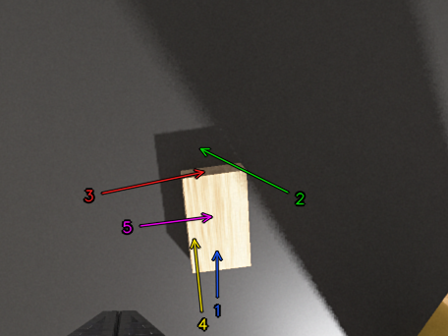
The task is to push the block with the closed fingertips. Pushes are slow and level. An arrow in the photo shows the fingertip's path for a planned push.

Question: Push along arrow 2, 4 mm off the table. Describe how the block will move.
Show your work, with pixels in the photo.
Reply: The push goes from (287, 192) to (200, 148).
In the photo, it goes mostly left.
The center of mass is at (216, 218).
The push's line passes above the center of mass.
Pushing left, above the center of mass, turns it counterclockwise.
Answer: It slides, and turns counterclockwise by about 40° (seen from above).
